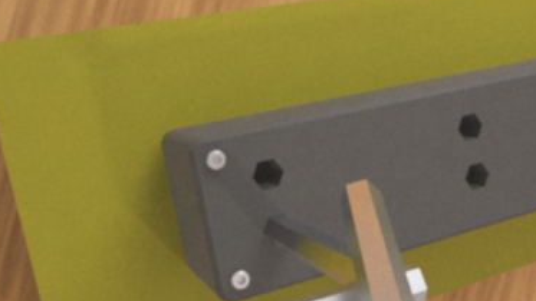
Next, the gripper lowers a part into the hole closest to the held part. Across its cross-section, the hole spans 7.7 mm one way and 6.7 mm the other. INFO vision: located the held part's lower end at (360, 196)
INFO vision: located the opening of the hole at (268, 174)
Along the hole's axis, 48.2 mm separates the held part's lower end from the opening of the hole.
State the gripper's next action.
Tilt the part's back end 24 degrees up in the image and 9 degrees farther from the camera, pivoting on its leading end. Roll it 10 degrees clockwise, as seen from its back end. Shift the part 1 mm down in the image and 1 mm closer to the camera. Then guide it straight in.
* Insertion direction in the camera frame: [-0.46, -0.09, 0.88]
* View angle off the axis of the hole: 18 degrees
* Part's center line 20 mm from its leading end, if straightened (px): (413, 212)
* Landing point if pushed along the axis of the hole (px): (275, 170)
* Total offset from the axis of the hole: 2 mm
